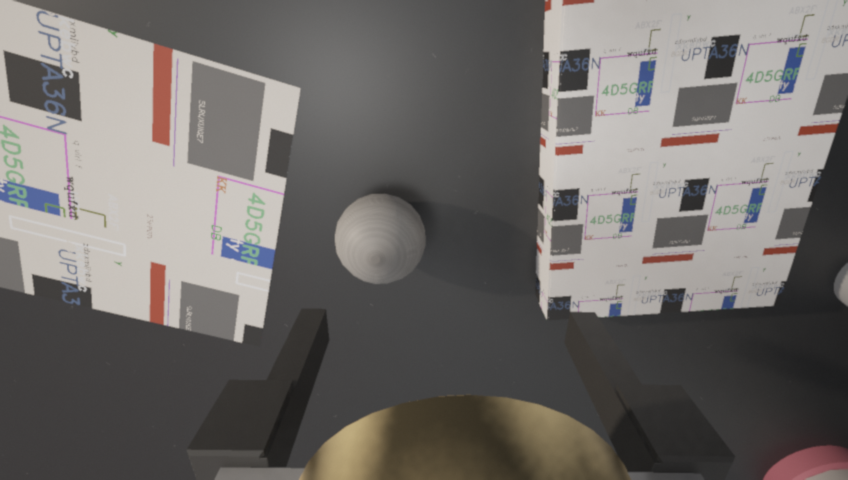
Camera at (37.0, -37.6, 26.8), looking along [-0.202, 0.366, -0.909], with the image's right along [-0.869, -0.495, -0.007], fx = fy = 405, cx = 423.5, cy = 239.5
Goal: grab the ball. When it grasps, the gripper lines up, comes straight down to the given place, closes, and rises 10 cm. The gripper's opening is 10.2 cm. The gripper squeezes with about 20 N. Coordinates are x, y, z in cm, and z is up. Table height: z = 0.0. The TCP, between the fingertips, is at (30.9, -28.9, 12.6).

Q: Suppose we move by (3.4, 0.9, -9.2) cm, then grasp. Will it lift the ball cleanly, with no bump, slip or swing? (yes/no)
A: yes
